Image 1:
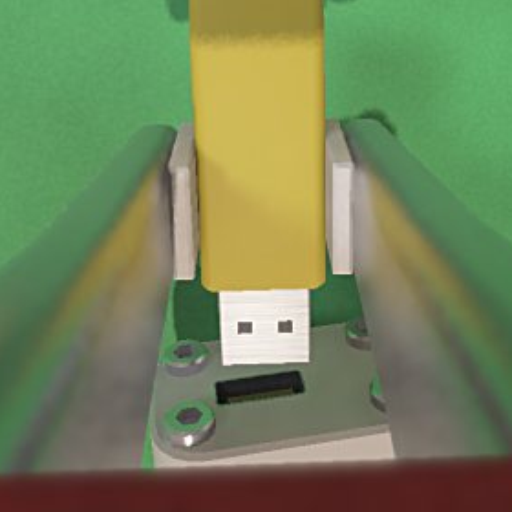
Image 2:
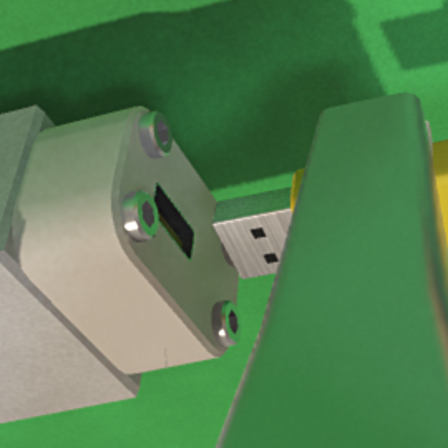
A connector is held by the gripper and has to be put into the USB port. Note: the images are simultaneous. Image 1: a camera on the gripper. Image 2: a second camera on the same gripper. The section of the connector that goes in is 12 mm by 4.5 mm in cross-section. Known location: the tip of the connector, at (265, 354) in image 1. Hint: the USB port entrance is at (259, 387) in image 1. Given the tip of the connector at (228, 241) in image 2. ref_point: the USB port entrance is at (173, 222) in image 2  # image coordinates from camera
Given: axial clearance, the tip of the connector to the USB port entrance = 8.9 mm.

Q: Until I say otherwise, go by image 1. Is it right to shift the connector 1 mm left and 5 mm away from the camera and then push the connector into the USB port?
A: Not yet. Tilt the connector's back end 2 degrees left, pivoting on its tip. Roll it 7 degrees counterclockwise, as seen from its back end. Then make that move, and guide it straight in.
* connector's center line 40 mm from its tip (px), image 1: (258, 71)
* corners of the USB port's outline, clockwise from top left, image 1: (214, 382), (298, 370), (305, 392), (217, 405)
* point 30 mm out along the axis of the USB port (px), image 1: (245, 198)
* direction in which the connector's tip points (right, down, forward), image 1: [0.02, 0.97, 0.25]
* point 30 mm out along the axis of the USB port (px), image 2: (367, 178)
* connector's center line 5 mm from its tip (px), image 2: (261, 234)
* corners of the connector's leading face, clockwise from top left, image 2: (215, 200), (245, 256), (241, 280), (210, 224)
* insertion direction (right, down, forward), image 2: [-0.96, 0.24, 0.18]
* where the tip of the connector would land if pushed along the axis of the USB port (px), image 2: (171, 253)
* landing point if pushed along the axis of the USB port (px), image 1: (269, 409)
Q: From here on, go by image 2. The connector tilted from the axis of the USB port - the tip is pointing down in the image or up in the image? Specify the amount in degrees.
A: up, 1 degree
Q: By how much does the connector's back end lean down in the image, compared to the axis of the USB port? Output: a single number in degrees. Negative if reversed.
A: +1
